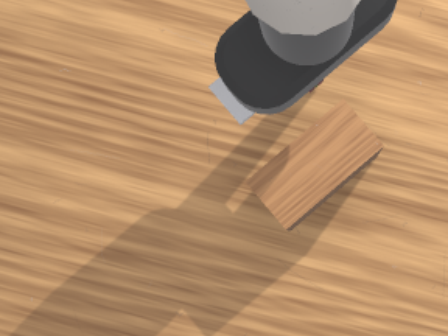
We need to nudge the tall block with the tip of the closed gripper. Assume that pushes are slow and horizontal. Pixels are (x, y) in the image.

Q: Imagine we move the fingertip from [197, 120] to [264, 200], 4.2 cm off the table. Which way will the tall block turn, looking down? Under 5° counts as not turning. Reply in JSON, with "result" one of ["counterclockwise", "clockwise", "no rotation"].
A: {"result": "counterclockwise"}
